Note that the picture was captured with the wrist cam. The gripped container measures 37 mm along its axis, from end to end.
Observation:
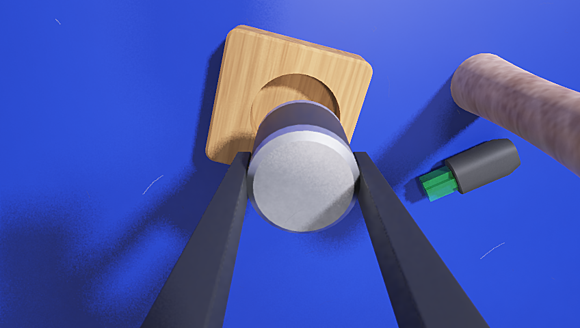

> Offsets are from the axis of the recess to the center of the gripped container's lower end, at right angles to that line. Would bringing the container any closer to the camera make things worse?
Yes
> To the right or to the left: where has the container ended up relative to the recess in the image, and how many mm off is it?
To the right, 1.3 mm
